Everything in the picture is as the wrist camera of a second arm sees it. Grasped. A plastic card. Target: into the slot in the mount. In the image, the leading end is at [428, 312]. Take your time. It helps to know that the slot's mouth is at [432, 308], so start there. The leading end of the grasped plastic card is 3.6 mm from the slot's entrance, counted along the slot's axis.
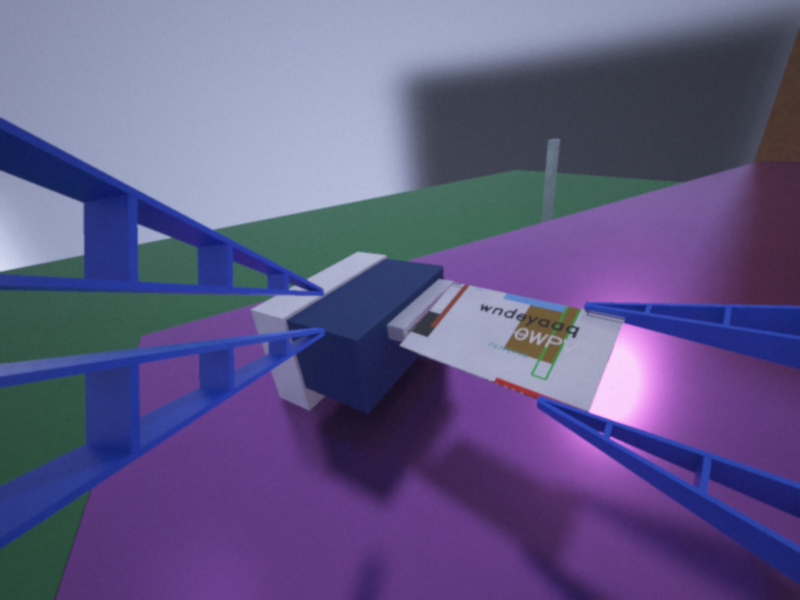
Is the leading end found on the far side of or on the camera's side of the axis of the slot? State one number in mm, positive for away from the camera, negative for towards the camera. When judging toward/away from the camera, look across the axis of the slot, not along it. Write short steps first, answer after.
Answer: Leading end at [428, 312], slot at [432, 308]
Gap along the axis ≈ 3.6 mm
Pushed straight in, it lands at [422, 310]
Its miss has a component of 8.8 px towards the camera
Scale that way ≈ 0.77 px/mm
Offset = 8.8 / 0.77 = 11.4 mm
Answer: -11.4
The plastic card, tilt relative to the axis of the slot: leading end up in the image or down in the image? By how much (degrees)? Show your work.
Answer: Leading end at [428, 312]
50 mm back along its center line: [518, 337]
If it were straight, that would be at [523, 331]
The difference has a component of 7.1 px down in the image
At about 2.16 px/mm, that's 7.1 / 2.16 = 3.3 mm
Its back end leans asin(3.3 / 50) = 4° that way, so its leading end points up in the image
Answer: 4° up
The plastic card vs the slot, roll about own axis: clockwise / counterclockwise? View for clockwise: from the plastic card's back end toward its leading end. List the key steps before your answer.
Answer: Across its leading end, its midline runs from [401, 344] to [452, 284]
Matched to the slot, that would run from [398, 334] to [453, 293]
So it's rolled about 14° counterclockwise
Answer: Counterclockwise
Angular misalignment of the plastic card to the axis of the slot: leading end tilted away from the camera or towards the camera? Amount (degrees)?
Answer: 7° away
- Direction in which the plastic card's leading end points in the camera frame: [-0.77, -0.21, 0.61]
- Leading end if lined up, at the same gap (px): [437, 310]
